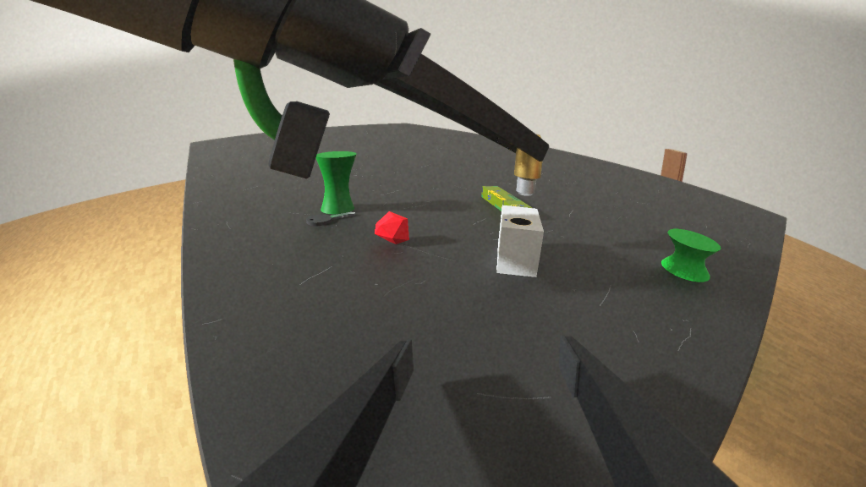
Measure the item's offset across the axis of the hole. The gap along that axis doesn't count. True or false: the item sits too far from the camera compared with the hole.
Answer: True
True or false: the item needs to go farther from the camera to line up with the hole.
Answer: False
